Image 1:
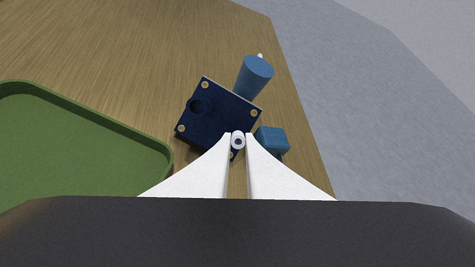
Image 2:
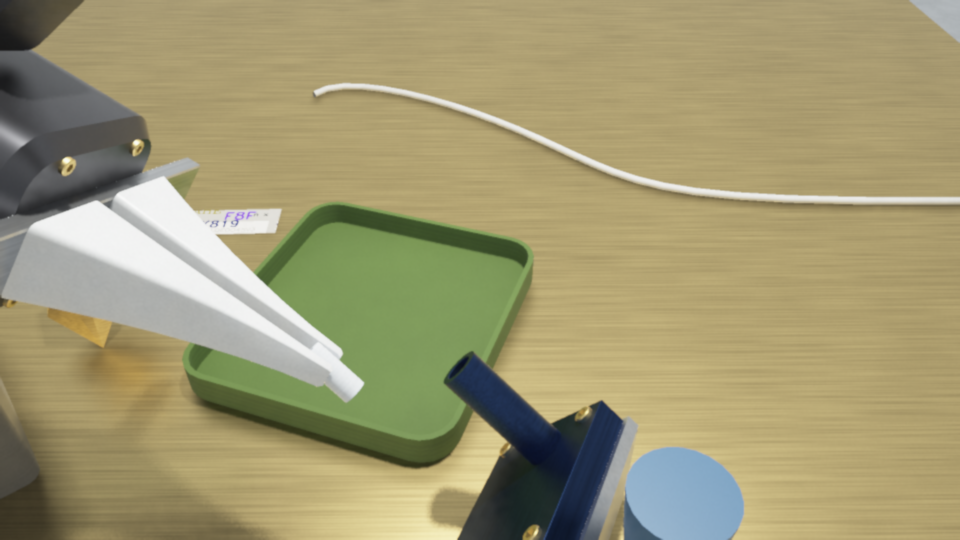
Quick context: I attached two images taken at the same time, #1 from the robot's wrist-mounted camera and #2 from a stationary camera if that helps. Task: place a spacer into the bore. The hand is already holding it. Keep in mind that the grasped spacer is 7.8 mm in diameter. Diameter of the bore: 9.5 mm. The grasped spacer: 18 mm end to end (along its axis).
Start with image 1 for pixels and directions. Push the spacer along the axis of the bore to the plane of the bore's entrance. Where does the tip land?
x=237, y=132

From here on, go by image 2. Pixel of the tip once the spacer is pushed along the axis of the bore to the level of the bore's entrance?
x=410, y=442

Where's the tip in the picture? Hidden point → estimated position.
x=354, y=392

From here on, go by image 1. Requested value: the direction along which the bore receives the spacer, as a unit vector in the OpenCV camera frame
[-0.01, -0.13, 0.99]

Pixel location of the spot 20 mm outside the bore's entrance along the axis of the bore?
x=190, y=107

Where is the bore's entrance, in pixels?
x=196, y=107

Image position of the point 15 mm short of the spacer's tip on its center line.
x=238, y=141

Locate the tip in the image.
x=237, y=136

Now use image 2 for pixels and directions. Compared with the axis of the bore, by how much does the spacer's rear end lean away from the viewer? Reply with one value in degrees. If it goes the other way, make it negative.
0

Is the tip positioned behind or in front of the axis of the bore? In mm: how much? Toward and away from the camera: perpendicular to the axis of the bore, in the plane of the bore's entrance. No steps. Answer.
In front, 18 mm

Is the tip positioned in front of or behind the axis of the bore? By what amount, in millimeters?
In front, 18 mm

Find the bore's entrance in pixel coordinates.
x=458, y=367

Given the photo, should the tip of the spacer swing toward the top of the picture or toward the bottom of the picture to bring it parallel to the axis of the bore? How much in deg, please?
0°

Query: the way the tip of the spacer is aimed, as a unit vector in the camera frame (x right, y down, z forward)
[0.71, 0.68, 0.16]
